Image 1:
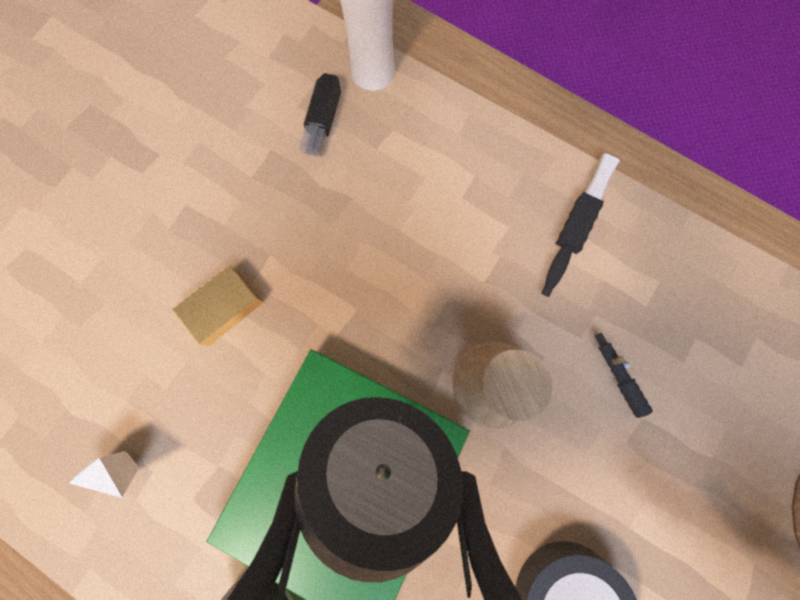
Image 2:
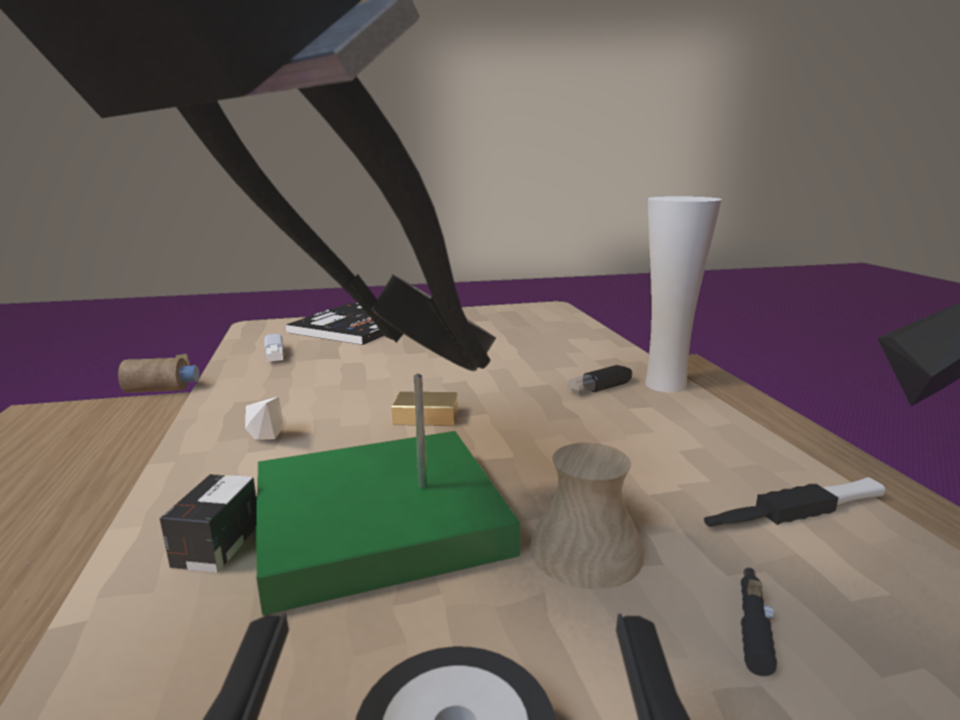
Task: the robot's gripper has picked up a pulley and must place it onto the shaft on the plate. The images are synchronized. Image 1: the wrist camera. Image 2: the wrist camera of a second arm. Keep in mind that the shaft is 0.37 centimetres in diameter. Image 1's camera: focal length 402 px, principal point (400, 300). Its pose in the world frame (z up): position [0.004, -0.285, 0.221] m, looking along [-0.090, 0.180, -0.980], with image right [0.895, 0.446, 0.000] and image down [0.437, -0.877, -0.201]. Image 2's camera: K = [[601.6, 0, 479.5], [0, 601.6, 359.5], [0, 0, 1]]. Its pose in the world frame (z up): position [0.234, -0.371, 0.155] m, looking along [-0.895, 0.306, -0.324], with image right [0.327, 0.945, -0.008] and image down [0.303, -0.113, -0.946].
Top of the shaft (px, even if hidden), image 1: (361, 479)
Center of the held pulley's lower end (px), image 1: (373, 491)
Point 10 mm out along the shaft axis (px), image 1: (358, 486)
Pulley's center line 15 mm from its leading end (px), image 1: (382, 473)
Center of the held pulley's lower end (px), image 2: (424, 340)
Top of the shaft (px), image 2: (417, 374)
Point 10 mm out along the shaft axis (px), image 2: (416, 350)
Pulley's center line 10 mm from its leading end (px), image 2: (437, 319)
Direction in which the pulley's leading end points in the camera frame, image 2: [-0.52, 0.85, 0.07]
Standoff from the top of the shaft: 15.4 mm
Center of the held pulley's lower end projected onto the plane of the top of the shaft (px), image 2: (425, 377)
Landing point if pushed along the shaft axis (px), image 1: (376, 479)
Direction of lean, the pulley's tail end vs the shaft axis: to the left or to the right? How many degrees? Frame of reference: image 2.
Right, 33°
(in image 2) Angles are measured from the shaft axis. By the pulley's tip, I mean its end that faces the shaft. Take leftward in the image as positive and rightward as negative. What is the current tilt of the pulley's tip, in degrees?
33°
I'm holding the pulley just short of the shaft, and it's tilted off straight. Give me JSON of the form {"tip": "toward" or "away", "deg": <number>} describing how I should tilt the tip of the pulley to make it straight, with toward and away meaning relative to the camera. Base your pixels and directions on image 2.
{"tip": "away", "deg": 11}
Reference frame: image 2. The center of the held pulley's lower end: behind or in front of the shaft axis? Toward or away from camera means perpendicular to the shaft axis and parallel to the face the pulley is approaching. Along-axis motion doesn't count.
In front
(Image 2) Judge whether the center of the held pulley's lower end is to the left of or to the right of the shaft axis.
Right
